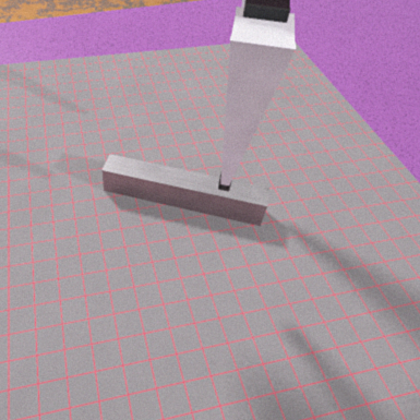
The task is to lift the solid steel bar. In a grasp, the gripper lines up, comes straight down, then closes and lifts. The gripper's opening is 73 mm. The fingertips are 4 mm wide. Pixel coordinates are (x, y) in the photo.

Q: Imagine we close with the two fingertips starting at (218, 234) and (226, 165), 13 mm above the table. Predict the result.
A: It's held firmly, and lifts cleanly.
